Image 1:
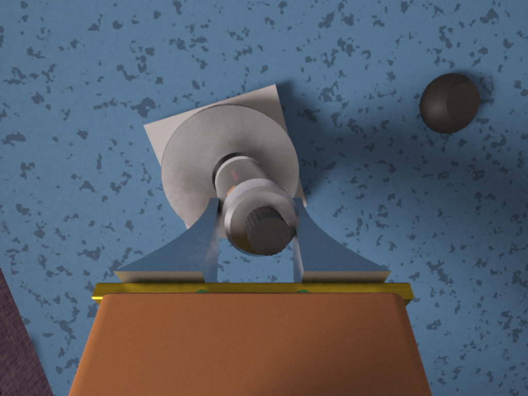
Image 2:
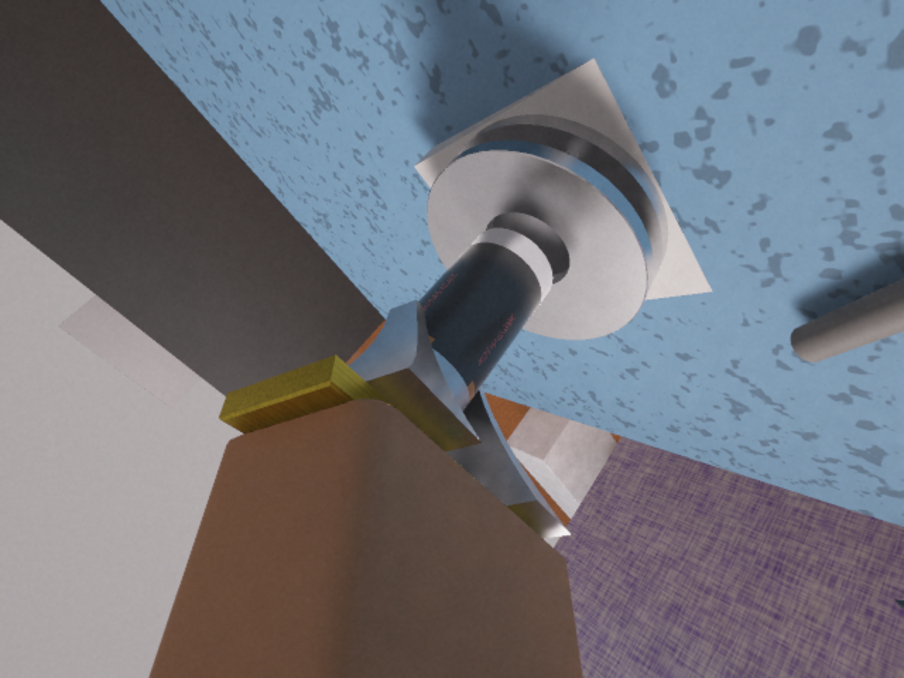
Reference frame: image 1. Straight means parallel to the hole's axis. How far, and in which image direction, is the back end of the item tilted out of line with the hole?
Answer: 5° to the right
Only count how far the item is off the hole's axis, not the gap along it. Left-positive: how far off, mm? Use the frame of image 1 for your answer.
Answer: -1.0 mm
